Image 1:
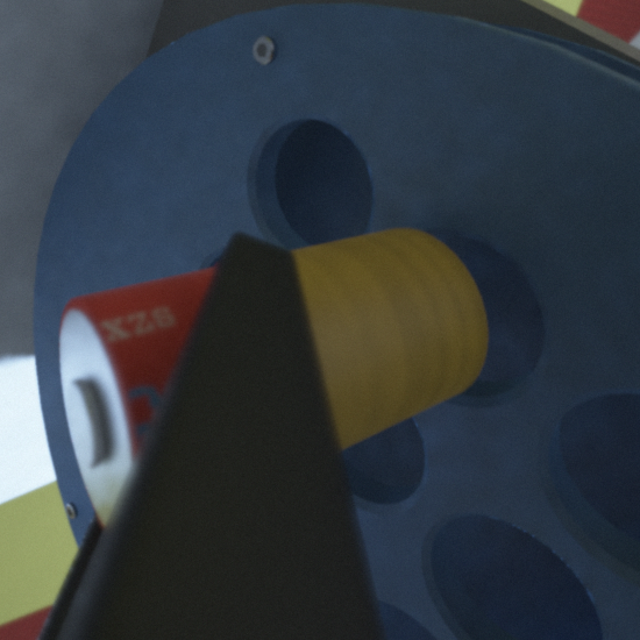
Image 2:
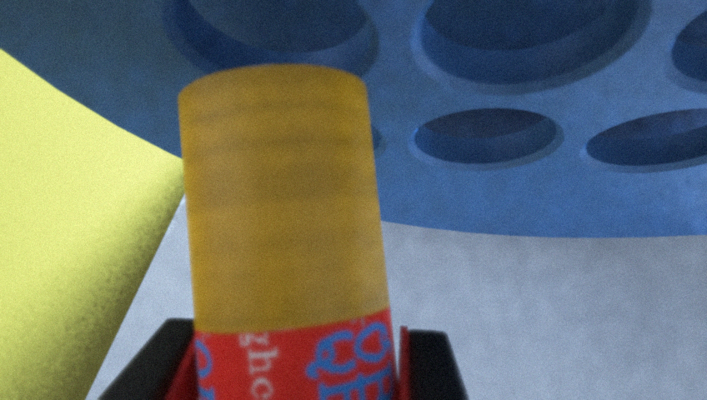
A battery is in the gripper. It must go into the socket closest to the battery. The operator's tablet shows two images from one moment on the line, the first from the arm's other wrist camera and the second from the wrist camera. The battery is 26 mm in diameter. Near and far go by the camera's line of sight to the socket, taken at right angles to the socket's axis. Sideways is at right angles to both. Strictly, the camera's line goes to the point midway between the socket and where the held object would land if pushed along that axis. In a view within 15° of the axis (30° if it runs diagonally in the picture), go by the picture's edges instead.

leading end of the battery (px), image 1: [414, 311]
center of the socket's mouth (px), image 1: [451, 318]
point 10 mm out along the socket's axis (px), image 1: [423, 340]
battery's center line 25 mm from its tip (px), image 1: [282, 355]
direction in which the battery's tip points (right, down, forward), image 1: [0.83, -0.12, 0.54]
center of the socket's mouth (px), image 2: [273, 42]
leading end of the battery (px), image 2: [274, 96]
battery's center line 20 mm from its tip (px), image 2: [287, 237]
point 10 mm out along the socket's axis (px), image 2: [266, 107]
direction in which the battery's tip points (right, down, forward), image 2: [-0.10, -0.99, 0.09]
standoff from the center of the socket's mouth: 6 mm
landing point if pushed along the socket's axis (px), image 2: [278, 59]
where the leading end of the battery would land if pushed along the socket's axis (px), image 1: [431, 299]
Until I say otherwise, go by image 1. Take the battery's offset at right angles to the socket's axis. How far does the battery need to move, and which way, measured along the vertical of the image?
4 mm toward the bottom
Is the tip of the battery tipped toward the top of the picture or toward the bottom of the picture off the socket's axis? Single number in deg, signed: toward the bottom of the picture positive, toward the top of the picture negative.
11
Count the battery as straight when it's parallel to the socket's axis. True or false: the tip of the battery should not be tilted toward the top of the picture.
False
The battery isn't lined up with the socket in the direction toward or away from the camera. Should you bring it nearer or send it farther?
Nearer
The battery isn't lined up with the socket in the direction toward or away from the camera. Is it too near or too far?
Too far
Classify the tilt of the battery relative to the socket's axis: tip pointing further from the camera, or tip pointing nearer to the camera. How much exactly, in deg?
10 deg nearer
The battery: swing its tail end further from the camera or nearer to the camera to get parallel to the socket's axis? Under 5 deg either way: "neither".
nearer
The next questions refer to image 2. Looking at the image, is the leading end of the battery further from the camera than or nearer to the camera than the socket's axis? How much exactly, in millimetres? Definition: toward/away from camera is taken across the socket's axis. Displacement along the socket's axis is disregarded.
4 mm further
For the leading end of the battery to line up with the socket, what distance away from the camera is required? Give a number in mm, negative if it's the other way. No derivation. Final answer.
-4
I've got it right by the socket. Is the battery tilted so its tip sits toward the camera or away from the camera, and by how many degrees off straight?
Tip toward the camera, 10°
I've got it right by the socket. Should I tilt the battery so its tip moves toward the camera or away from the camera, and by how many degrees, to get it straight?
Tip away from the camera, 10°
